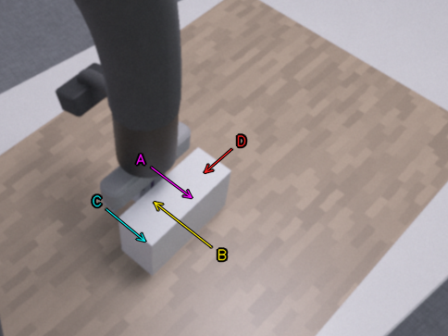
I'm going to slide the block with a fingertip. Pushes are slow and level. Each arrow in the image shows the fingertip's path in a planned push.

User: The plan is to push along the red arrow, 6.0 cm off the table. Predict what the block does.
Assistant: It slides along with almost no turn.
